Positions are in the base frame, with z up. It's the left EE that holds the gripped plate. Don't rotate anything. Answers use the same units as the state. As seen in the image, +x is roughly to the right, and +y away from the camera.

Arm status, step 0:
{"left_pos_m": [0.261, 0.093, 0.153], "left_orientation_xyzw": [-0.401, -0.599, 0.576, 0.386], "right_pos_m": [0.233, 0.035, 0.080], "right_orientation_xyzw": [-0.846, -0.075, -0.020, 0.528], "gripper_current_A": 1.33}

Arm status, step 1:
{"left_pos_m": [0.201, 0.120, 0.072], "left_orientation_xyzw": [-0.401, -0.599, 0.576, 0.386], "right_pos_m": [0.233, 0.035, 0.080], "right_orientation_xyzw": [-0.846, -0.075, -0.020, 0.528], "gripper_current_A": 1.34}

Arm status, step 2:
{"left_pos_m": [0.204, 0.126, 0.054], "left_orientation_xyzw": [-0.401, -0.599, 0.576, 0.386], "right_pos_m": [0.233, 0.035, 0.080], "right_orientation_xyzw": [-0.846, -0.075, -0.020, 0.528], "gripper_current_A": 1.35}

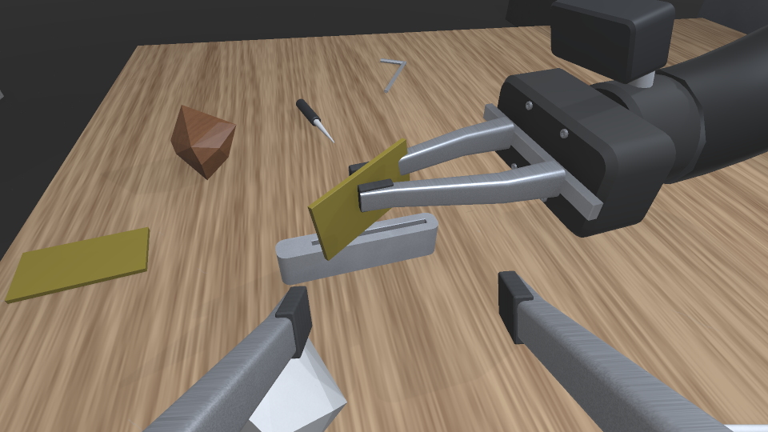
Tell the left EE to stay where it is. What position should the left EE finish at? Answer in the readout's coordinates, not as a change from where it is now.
[0.204, 0.126, 0.054]
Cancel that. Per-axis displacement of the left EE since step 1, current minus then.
[0.003, 0.006, -0.018]
